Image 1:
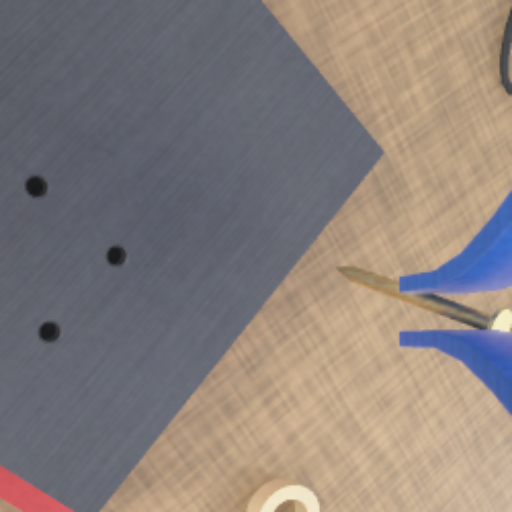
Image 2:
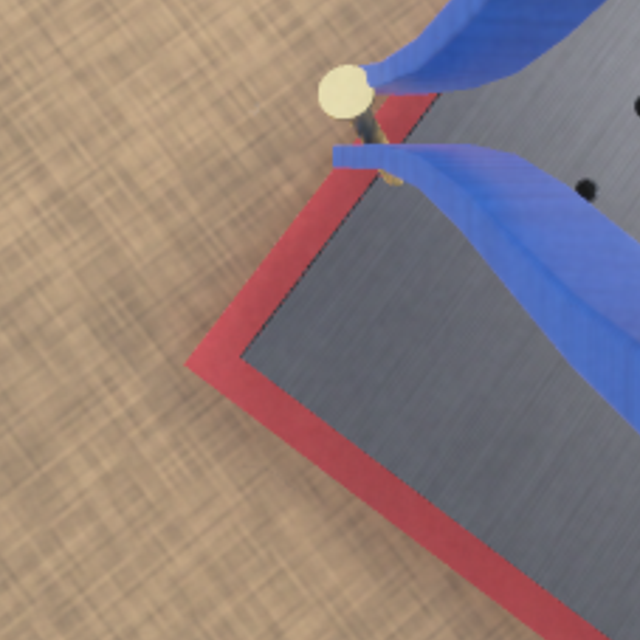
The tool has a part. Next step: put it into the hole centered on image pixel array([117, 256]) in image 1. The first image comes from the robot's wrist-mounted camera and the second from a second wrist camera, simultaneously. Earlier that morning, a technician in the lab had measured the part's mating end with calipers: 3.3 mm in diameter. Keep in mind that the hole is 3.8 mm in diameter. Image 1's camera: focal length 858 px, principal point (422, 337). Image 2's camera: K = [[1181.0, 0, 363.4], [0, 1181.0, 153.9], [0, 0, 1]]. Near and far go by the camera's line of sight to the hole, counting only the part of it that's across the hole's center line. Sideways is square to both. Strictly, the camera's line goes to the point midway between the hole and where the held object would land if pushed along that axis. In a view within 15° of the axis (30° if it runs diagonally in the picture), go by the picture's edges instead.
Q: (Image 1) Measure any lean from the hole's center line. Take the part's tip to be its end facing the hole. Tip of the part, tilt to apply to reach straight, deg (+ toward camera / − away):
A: -20°
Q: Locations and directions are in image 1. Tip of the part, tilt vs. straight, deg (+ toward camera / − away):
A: 20°
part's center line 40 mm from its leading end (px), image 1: (499, 327)
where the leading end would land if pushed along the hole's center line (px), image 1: (287, 259)
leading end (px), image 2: (399, 184)
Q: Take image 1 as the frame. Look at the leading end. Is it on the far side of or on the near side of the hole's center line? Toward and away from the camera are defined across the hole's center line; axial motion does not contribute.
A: far side
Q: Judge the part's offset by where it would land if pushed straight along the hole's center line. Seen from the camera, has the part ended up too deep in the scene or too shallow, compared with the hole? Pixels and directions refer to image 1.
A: Too deep
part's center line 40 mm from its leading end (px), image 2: (346, 93)
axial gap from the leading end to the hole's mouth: 0.0213 m
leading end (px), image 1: (336, 267)
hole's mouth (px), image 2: (587, 190)
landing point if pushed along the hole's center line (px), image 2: (379, 199)
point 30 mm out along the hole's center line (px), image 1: (174, 268)
